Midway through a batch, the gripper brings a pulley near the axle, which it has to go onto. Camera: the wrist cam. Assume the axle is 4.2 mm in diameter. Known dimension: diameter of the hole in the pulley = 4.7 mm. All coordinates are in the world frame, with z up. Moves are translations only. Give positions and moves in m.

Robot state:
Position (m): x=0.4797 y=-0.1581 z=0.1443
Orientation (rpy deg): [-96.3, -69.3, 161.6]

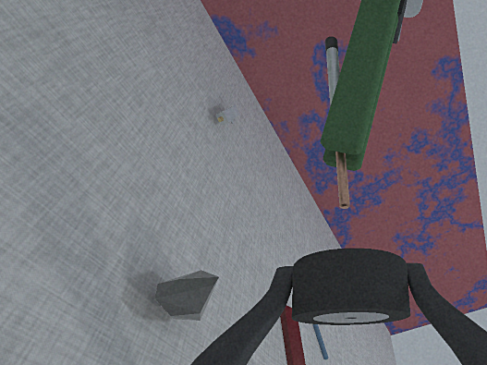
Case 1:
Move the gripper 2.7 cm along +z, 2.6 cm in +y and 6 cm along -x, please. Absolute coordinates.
x=0.4197 y=-0.1321 z=0.1713
